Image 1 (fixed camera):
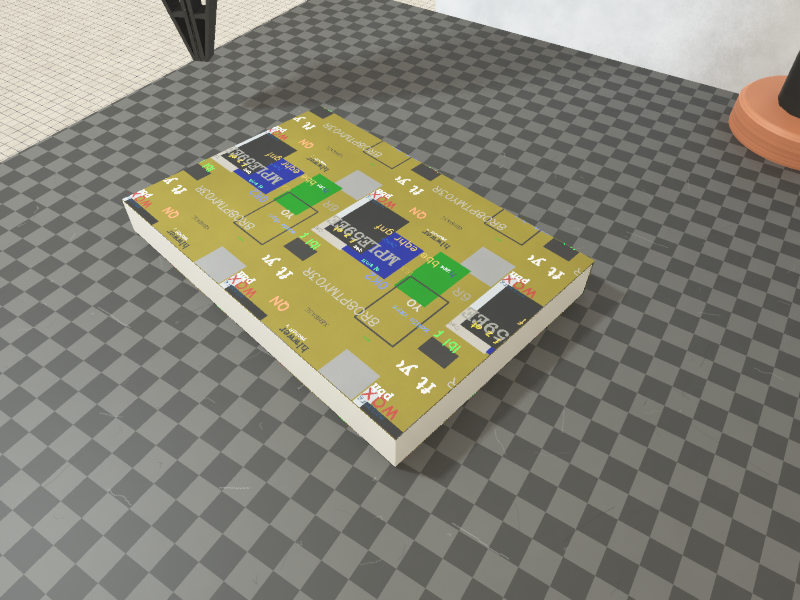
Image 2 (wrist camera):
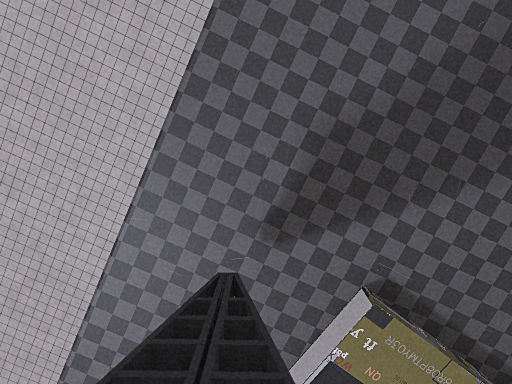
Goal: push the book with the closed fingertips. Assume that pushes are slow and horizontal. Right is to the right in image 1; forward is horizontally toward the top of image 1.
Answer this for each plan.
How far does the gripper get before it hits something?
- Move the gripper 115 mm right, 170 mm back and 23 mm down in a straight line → About 141 mm
